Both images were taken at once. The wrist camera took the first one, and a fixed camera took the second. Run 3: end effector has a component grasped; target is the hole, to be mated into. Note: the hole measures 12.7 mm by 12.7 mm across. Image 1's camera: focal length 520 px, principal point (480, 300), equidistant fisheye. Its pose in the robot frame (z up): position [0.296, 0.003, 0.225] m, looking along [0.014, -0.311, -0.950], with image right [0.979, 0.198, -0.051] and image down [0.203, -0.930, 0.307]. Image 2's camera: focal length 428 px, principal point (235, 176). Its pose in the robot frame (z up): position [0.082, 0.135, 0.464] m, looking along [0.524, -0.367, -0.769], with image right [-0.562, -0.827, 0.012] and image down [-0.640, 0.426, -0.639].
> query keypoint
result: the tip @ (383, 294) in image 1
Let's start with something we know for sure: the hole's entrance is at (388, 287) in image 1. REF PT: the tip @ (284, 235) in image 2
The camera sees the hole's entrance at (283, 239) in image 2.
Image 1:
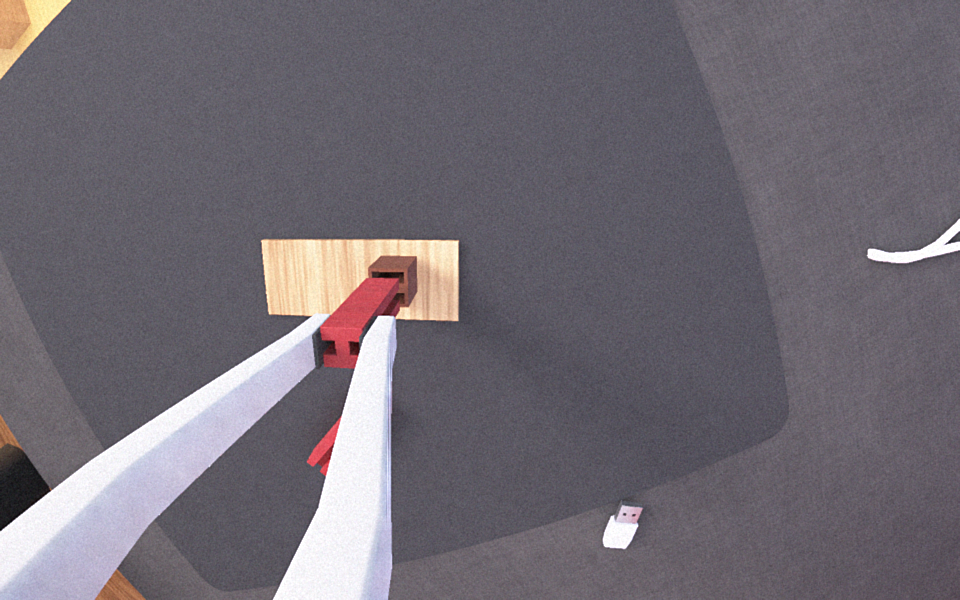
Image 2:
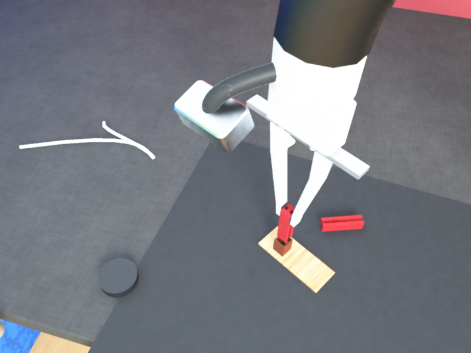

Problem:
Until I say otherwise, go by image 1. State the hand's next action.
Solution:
It's lined up and straight, so slide it straight in.
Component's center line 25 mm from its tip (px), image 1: (366, 316)
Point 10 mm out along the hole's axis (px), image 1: (382, 295)
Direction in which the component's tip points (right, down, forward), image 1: [0.05, -0.31, 0.95]
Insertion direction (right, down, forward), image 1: [0.05, -0.31, 0.95]
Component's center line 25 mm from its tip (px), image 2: (286, 223)
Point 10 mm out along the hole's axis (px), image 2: (284, 234)
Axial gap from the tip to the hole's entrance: 8 mm
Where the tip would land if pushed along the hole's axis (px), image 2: (283, 239)
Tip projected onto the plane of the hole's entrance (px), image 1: (387, 287)
